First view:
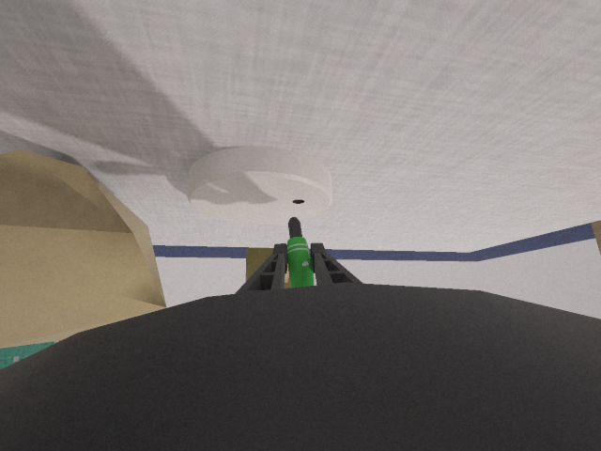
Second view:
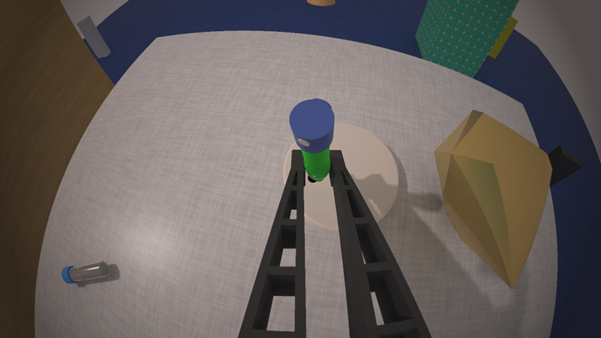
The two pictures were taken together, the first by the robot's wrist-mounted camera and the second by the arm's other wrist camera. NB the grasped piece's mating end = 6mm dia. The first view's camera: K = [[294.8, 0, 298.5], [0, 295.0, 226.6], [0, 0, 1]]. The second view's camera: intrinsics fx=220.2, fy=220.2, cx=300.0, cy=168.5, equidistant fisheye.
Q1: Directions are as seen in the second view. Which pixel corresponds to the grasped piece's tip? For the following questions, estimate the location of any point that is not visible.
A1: [318, 177]
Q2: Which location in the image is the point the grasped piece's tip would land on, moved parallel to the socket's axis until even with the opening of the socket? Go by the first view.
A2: [293, 199]
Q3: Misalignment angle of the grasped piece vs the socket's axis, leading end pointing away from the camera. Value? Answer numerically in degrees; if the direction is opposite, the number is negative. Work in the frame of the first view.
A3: 10
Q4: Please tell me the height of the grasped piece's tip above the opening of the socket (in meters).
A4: 0.0102
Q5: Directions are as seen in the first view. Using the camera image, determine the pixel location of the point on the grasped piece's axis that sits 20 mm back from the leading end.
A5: [298, 257]
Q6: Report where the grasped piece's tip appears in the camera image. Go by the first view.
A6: [293, 218]
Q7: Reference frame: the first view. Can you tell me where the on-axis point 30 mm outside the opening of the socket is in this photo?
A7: [299, 260]
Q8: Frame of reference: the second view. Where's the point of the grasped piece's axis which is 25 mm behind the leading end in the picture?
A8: [317, 164]
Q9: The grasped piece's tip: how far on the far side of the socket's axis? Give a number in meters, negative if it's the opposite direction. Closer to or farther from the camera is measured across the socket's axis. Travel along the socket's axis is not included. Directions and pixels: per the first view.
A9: -0.0039
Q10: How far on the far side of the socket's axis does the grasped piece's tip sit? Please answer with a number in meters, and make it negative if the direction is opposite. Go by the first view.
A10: -0.0039
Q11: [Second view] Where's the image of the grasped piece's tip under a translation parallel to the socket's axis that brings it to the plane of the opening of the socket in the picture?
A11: [317, 184]
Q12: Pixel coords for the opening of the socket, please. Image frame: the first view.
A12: [298, 201]
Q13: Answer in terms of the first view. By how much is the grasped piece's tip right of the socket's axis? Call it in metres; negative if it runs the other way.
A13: -0.0026
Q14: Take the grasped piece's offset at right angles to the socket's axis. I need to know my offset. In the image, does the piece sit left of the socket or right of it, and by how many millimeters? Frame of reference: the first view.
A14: Left of it, 2.6 mm
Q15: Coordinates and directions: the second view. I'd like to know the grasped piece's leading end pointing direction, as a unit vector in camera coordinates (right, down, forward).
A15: [0.11, 0.25, 0.96]
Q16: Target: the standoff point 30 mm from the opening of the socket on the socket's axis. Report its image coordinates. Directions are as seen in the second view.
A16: [316, 152]
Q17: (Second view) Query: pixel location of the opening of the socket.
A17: [312, 177]
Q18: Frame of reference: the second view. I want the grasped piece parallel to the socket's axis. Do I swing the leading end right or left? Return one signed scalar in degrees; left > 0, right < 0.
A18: 4
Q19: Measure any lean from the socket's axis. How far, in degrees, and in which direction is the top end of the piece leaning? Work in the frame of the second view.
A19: 4° to the left
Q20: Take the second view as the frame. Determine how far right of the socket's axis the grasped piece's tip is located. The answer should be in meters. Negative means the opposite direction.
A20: 0.0033
